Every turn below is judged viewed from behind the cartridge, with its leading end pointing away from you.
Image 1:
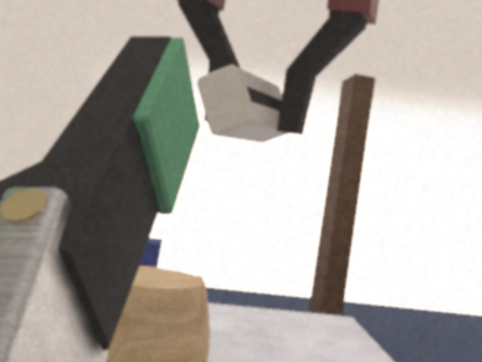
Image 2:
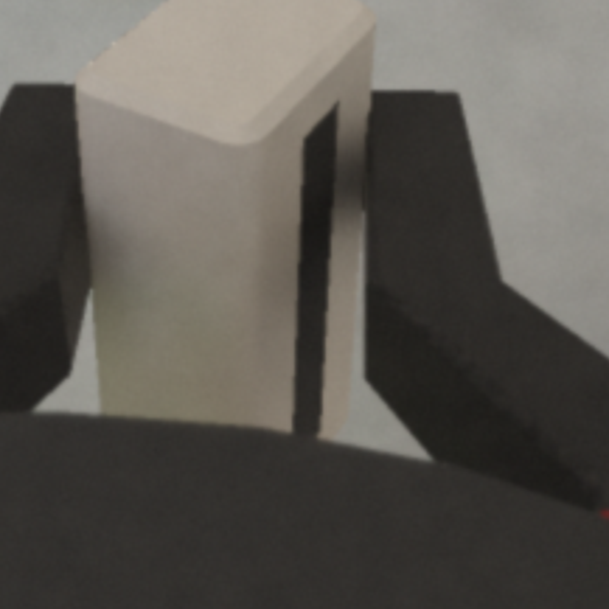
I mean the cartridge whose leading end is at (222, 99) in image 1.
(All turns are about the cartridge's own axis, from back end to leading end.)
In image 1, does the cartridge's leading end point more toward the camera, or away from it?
Toward

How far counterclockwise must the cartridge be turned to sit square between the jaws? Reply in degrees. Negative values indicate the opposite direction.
26
